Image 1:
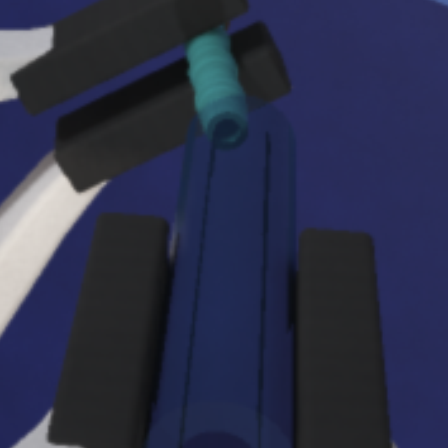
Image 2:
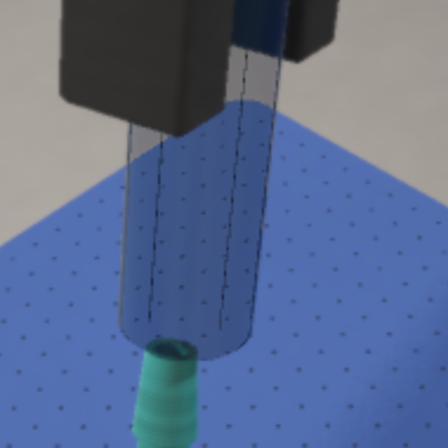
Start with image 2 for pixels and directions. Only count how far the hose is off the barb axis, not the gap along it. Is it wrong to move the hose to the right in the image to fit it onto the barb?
Yes

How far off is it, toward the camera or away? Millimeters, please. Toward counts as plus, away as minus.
-1 mm

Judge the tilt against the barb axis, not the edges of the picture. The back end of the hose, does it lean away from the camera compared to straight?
No

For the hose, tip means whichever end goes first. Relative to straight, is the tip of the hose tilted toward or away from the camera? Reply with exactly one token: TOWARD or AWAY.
AWAY

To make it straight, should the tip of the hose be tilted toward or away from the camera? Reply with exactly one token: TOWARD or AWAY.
TOWARD
